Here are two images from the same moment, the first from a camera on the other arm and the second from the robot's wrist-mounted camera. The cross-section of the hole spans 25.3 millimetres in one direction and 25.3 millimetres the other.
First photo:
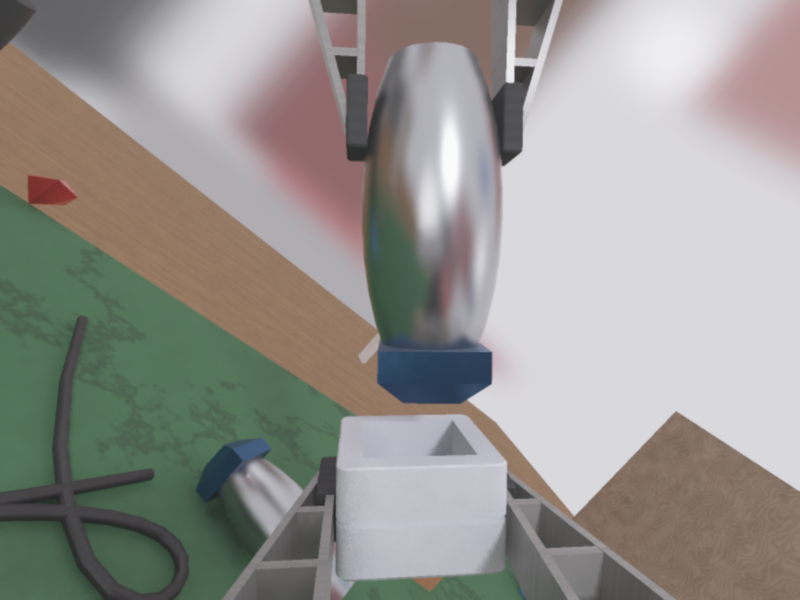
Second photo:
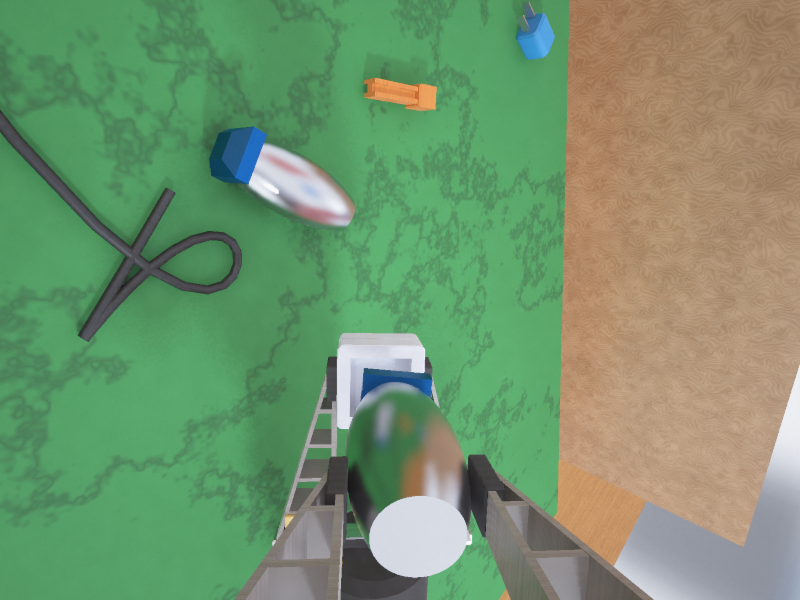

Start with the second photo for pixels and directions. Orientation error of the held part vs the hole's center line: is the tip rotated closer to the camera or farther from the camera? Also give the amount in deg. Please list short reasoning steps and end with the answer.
If it were straight, the held part would be seen about 21° from end-on
It's seen about 22° from end-on
Its rear end leans 22 - 21 = 1° farther from the camera, so its tip points closer to the camera
Final answer: 1 deg closer
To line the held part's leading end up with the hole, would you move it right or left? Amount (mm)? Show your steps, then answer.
Tip at (391, 396), hole at (380, 387)
Gap along the axis ≈ 10.0 mm
Pushed straight in, it lands at (390, 387)
Its miss has a component of 9.3 px right
Scale that way ≈ 2.4 px/mm
Offset = 9.3 / 2.4 = 3.9 mm
Final answer: 3.9 mm left
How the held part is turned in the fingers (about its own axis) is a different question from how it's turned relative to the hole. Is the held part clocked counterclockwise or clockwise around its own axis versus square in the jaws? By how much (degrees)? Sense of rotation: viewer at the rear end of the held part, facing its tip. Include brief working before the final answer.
Across its tip, its midline runs from (375, 394) to (408, 397)
Square in the fingers, that would run from (375, 396) to (408, 396)
So it's rolled about 5° clockwise
Final answer: 5 deg clockwise
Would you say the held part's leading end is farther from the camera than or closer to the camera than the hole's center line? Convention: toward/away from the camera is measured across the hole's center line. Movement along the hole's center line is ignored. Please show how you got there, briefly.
The second photo: tip at (391, 396), hole at (380, 387)
The first photo: tip at (429, 396), hole at (413, 436)
Let g be the gap along the axis, d the offset away from the second photo's camera, and s the offset to the right in the second photo
s ≈ 3.9 mm
In the second photo it looks 4.0 mm out along the axis: 0.34 g + 0.94 d - 0.03 s = 4.0
In the first photo it looks 9.6 mm out along the axis: 0.95 g - 0.31 d + 0.11 s = 9.6
Solving: g = 9.9 mm, d = 0.8 mm
Final answer: Farther
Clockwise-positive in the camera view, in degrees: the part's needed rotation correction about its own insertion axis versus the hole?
-5°
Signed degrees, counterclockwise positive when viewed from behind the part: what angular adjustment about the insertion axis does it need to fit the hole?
+5
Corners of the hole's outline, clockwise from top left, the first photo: (361, 421), (452, 420), (477, 454), (362, 457)
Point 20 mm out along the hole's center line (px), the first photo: (414, 355)
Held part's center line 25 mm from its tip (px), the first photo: (430, 294)
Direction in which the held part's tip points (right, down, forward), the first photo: [-0.01, 1.00, 0.04]
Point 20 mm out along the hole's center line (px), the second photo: (383, 405)
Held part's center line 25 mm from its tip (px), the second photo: (397, 424)
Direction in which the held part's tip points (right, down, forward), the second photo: [-0.08, -0.15, 0.99]
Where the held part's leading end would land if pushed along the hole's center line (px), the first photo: (429, 436)
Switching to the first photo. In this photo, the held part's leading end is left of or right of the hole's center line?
Right
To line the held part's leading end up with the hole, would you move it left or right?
Left
